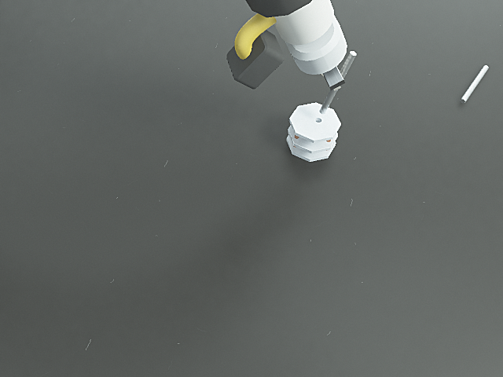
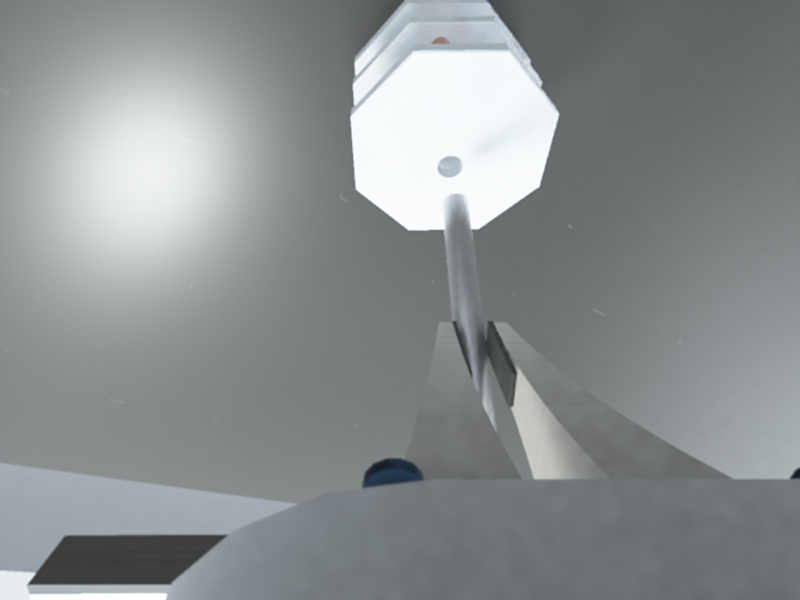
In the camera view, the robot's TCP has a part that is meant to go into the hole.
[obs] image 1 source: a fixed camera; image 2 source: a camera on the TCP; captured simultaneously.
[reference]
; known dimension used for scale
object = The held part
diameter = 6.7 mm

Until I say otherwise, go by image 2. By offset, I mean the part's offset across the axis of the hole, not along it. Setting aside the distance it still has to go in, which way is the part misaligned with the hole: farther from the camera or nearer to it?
Farther
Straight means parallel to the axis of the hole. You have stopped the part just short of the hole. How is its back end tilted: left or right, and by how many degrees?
Left, 3°
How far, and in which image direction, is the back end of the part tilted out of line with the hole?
3° to the left
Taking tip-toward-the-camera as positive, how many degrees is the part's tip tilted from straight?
15 degrees
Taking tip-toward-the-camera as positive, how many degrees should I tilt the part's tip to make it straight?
-15 degrees
